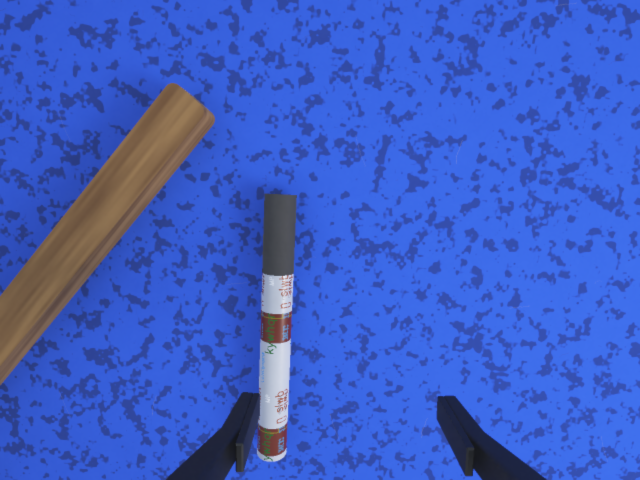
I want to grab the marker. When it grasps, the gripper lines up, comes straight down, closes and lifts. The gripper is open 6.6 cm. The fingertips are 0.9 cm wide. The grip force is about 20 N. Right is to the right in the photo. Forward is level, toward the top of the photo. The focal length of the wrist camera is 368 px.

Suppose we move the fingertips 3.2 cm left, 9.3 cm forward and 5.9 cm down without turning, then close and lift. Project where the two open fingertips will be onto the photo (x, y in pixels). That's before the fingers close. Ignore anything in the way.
(213, 164) and (344, 165)

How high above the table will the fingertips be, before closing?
0.6 cm

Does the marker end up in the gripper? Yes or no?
No

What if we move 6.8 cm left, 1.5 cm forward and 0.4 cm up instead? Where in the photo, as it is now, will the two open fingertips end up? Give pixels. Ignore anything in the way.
(70, 369) and (252, 372)

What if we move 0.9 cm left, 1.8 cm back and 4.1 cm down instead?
(256, 390) and (390, 392)
